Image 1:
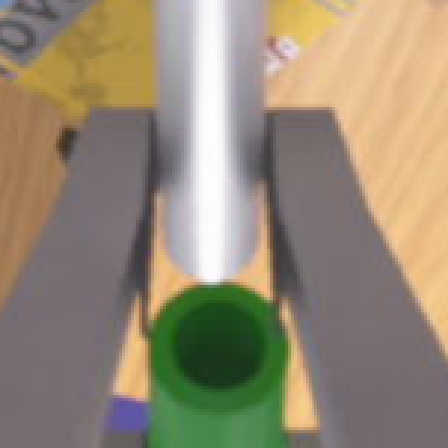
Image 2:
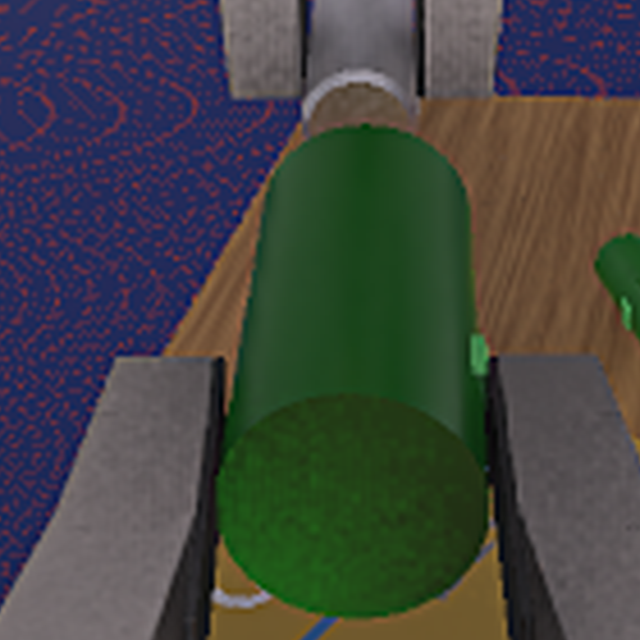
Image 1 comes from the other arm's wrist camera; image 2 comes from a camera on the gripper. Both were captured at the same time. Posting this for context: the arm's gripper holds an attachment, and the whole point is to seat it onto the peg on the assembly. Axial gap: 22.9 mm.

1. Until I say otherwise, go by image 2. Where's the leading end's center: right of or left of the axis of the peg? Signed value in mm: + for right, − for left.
+1.1
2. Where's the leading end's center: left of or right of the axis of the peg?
Right
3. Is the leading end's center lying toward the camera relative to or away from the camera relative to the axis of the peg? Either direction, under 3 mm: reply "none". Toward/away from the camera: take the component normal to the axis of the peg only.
none
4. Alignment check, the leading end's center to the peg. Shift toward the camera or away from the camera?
Away
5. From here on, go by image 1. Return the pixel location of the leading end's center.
[218, 343]
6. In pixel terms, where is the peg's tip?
[211, 240]
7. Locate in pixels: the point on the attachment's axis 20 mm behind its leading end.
[216, 413]
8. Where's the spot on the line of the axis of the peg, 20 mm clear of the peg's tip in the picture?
[211, 322]
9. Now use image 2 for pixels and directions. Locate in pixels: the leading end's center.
[366, 215]
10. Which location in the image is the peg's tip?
[359, 127]
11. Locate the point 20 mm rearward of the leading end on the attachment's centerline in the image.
[361, 326]
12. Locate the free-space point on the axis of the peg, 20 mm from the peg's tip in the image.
[356, 215]
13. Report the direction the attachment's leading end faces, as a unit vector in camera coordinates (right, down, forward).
[0.04, -0.34, 0.94]
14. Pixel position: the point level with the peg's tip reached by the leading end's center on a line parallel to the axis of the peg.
[369, 115]
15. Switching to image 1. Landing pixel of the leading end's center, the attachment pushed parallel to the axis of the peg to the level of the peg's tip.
[219, 250]
